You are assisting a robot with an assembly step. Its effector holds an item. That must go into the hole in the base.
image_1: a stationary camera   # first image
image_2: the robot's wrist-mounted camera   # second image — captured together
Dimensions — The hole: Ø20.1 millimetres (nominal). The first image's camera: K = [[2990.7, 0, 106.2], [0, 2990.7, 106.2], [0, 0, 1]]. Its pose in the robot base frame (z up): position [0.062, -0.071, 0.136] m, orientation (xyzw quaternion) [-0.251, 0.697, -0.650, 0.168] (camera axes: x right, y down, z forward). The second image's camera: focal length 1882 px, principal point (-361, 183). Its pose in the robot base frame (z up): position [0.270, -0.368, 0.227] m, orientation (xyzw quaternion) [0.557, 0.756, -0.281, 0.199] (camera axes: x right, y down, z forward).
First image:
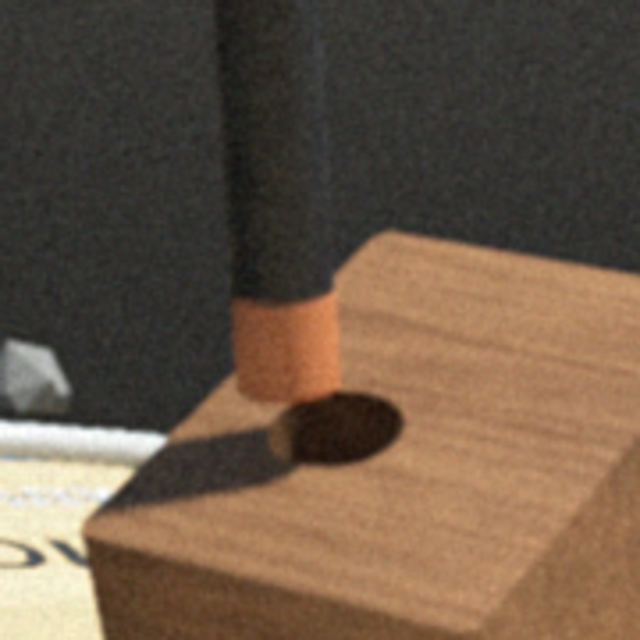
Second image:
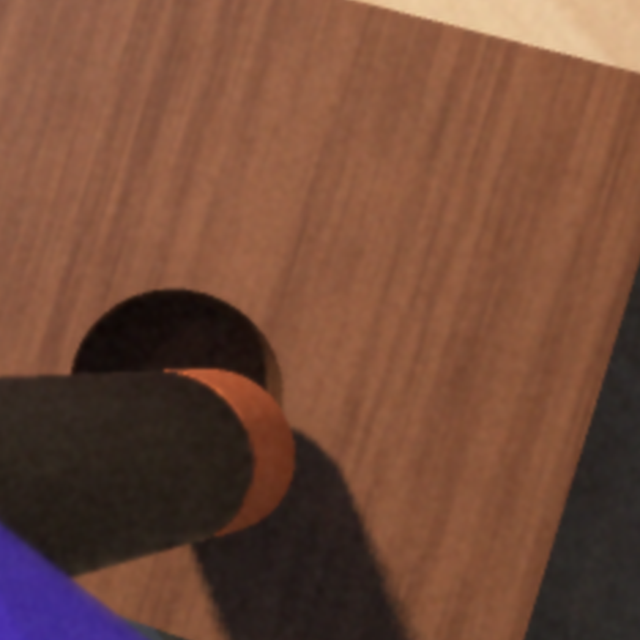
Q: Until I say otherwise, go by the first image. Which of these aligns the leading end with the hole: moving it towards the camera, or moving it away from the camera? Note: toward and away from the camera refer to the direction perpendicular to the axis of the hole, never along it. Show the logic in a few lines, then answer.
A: Leading end at (288, 392), hole at (335, 428)
Gap along the axis ≈ 8.1 mm
Pushed straight in, it lands at (296, 440)
Its miss has a component of 5.7 px towards the camera
Scale that way ≈ 3.78 px/mm
Offset = 5.7 / 3.78 = 1.5 mm
Final answer: away

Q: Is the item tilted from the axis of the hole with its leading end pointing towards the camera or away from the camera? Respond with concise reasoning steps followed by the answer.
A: If it were straight, the item would be seen about 58° from end-on
It's seen about 76° from end-on
Its back end leans 76 - 58 = 18° away from the camera, so its leading end points towards the camera
Final answer: towards

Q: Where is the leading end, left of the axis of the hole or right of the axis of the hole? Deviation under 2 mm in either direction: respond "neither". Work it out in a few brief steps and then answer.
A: Leading end at (288, 392), hole at (335, 428)
Gap along the axis ≈ 8.1 mm
Pushed straight in, it lands at (296, 440)
Its miss has a component of 40.8 px left
Scale that way ≈ 6.93 px/mm
Offset = 40.8 / 6.93 = 5.9 mm
Final answer: left
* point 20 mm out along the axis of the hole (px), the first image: (317, 310)
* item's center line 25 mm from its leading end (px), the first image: (278, 221)
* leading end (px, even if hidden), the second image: (214, 450)
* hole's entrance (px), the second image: (174, 392)
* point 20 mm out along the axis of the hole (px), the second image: (182, 396)
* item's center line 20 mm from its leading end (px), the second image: (145, 461)
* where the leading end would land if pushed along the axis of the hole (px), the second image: (210, 446)
